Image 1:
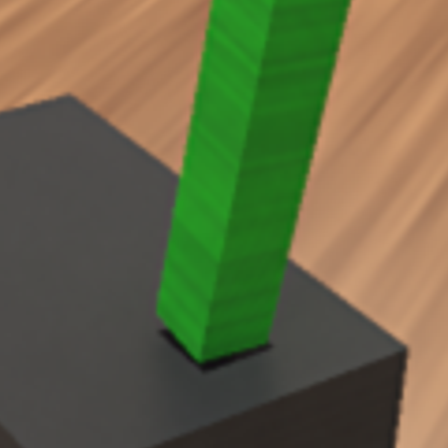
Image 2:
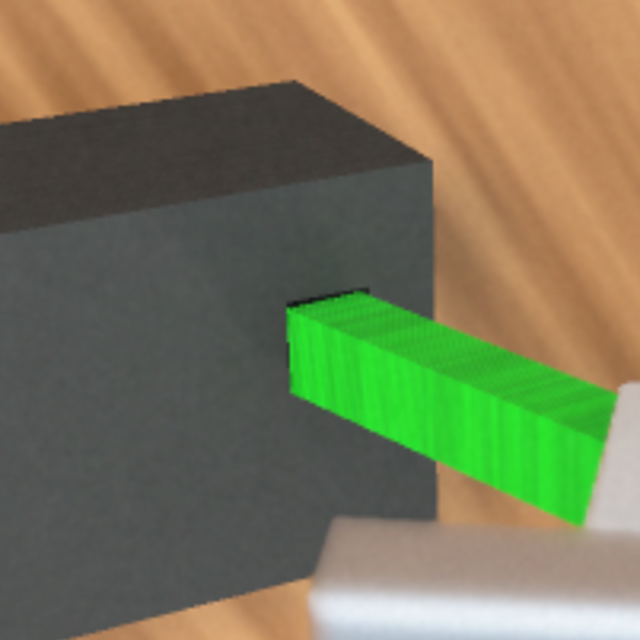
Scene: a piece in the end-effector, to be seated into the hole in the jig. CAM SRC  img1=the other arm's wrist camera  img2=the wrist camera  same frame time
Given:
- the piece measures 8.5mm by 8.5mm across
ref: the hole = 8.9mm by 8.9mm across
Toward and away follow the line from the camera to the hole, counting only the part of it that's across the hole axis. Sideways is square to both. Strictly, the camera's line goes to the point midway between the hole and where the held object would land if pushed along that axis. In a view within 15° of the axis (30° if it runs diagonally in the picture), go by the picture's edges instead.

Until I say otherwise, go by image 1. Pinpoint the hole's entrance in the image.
(215, 339)
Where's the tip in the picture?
(211, 327)
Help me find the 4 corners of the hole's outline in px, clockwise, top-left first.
(156, 331), (226, 307), (275, 347), (204, 373)
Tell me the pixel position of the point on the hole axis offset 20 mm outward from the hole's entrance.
(222, 167)
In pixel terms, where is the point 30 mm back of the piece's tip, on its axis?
(265, 71)
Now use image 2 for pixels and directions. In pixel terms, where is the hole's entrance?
(329, 337)
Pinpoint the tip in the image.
(326, 342)
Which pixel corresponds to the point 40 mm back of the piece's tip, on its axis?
(583, 453)
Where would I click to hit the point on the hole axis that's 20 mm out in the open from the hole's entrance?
(423, 408)
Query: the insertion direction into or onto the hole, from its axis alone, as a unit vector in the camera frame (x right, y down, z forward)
[-0.51, -0.35, 0.78]
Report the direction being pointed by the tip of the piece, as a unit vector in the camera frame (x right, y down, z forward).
[-0.63, -0.26, 0.73]
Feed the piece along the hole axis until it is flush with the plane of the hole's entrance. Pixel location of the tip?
(321, 338)
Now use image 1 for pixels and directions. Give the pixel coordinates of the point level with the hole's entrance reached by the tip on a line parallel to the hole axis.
(211, 335)
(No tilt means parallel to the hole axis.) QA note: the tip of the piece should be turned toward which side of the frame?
Right
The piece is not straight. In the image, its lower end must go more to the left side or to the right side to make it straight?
right
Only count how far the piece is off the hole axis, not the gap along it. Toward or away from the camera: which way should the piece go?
Toward the camera
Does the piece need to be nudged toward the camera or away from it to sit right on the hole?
Toward it
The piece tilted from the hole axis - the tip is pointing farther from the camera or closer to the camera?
Farther
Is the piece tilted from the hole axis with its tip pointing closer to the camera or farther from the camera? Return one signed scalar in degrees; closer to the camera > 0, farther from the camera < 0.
-4
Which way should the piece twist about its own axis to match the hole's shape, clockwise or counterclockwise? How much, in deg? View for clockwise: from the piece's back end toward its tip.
Counterclockwise, 1°
